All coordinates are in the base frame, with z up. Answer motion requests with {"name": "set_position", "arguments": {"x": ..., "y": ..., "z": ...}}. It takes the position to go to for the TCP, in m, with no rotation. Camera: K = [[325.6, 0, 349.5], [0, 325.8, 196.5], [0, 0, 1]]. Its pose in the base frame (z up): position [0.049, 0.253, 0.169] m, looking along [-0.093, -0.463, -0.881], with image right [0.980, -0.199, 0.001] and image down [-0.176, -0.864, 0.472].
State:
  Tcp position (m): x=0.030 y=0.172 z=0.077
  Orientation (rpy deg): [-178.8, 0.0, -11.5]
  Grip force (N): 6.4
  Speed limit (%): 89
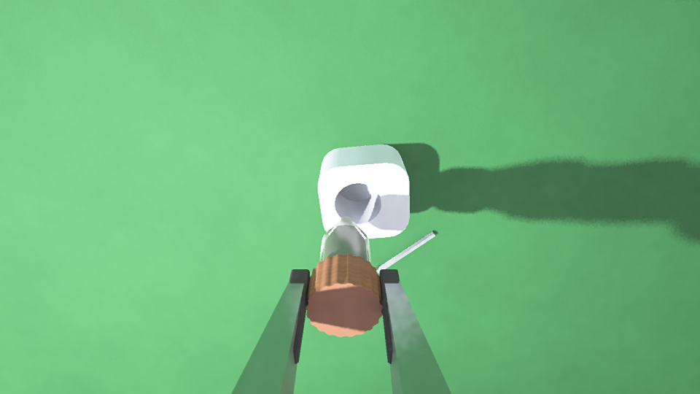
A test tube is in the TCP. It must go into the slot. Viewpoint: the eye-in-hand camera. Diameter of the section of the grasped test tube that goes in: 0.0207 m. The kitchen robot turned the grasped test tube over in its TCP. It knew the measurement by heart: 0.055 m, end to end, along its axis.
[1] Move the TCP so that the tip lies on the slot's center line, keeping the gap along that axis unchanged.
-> {"name": "set_position", "arguments": {"x": 0.037, "y": 0.175, "z": 0.077}}

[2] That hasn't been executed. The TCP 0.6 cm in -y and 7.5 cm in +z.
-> {"name": "set_position", "arguments": {"x": 0.030, "y": 0.166, "z": 0.152}}
